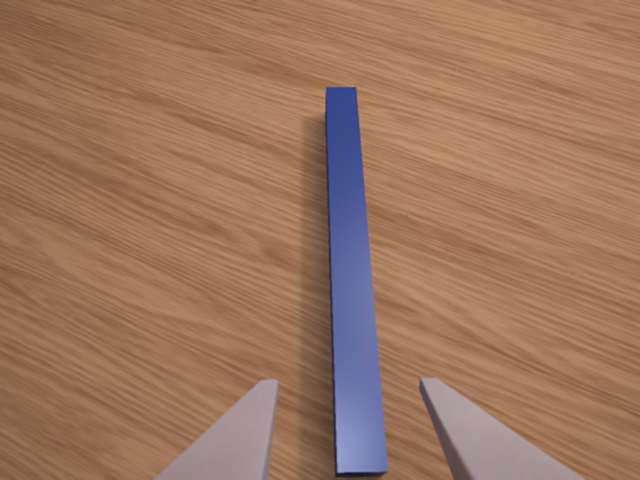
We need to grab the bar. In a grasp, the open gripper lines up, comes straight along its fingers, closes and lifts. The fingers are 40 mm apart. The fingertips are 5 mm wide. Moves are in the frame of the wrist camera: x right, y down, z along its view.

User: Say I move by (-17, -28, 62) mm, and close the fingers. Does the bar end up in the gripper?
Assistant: No
